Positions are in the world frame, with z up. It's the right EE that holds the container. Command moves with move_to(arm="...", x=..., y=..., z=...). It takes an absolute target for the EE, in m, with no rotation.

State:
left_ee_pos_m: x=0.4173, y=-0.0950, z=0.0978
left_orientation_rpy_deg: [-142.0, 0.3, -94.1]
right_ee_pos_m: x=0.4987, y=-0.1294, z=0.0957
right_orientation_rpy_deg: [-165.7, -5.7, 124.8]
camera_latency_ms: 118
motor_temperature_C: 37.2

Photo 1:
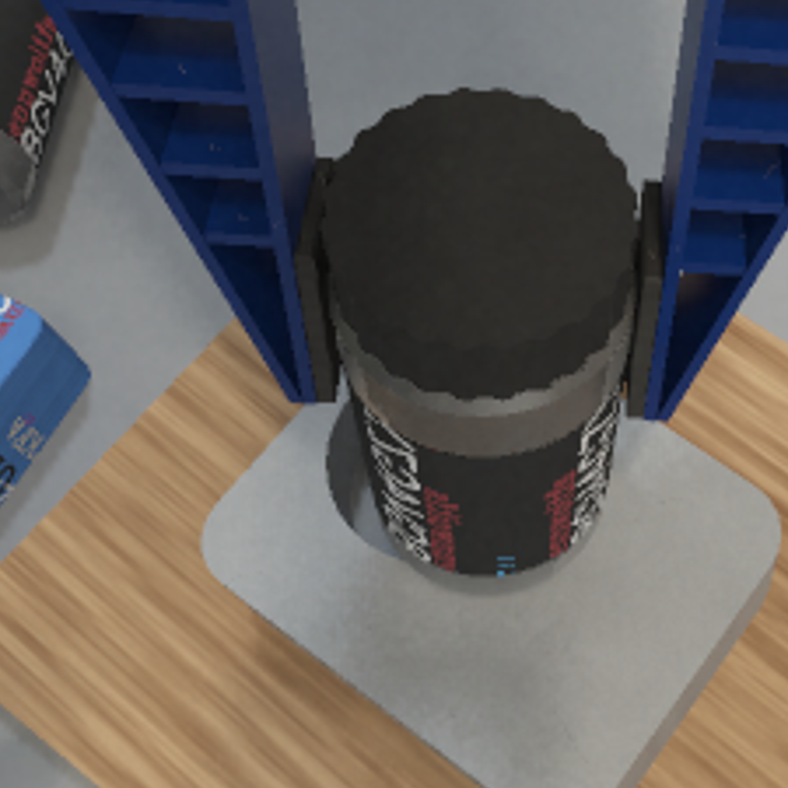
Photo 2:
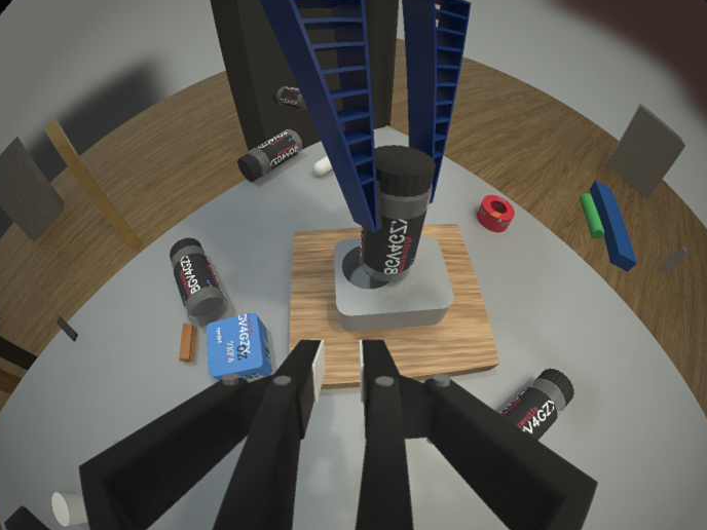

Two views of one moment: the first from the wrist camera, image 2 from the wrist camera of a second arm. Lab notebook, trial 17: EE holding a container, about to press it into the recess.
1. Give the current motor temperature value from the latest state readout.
37.2 C
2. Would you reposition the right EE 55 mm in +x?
move_to(arm="right", x=0.5537, y=-0.1294, z=0.0957)
